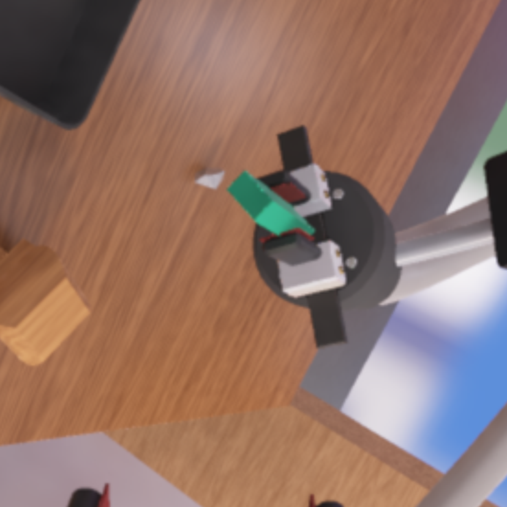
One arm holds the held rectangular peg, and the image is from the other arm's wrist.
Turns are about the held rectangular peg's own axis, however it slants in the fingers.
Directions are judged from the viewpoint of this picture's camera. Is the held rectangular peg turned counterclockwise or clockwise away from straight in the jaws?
counterclockwise

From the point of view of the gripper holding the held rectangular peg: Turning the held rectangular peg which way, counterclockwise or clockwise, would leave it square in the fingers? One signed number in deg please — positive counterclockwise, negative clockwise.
30.6

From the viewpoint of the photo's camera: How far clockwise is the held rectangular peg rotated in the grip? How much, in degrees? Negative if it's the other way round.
-30.6
